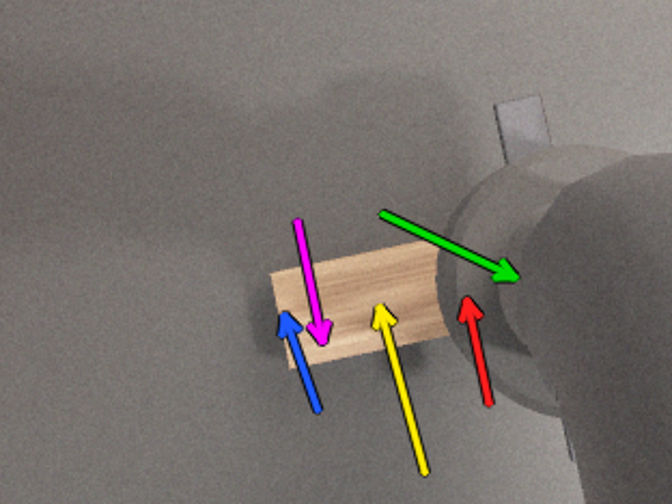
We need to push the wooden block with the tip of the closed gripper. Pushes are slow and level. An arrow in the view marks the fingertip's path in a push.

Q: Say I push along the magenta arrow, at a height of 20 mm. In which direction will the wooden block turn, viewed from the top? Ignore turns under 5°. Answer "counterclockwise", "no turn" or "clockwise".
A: counterclockwise
